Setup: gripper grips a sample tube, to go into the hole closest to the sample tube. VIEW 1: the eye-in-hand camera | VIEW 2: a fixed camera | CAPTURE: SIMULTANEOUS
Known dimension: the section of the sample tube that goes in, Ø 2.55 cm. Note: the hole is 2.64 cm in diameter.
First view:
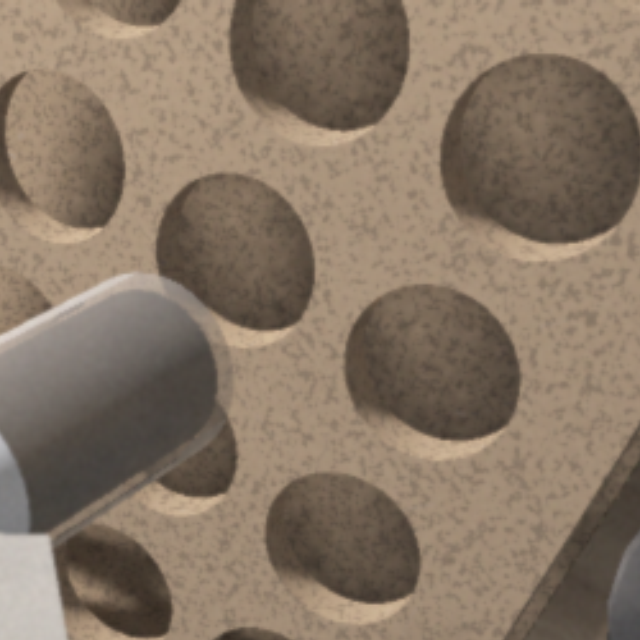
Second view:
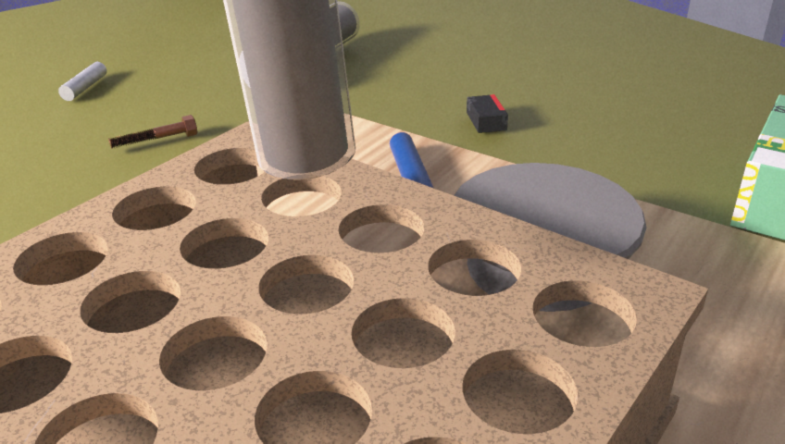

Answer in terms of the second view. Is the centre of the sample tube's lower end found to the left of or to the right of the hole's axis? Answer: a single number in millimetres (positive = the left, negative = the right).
-3.8

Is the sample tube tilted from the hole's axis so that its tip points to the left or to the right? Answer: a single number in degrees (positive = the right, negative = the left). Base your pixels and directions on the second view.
3

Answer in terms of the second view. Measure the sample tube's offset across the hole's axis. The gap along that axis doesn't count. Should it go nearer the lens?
Yes

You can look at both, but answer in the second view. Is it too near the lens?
No

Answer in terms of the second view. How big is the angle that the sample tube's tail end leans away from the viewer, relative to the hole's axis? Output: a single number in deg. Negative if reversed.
-1
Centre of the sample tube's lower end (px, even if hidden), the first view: (154, 366)
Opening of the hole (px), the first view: (233, 262)
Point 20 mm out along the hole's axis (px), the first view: (165, 310)
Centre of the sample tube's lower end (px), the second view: (307, 156)
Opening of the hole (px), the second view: (306, 283)
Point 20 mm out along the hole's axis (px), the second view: (299, 223)
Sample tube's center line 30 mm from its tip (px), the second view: (288, 46)
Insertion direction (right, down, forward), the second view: [0.02, 0.83, 0.55]
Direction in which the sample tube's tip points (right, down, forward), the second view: [0.08, 0.82, 0.56]
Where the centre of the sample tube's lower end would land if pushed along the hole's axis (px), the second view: (318, 267)
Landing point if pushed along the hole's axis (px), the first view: (279, 274)

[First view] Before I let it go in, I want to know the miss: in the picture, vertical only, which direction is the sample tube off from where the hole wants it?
Down

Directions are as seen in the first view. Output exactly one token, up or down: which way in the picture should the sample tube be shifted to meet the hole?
up
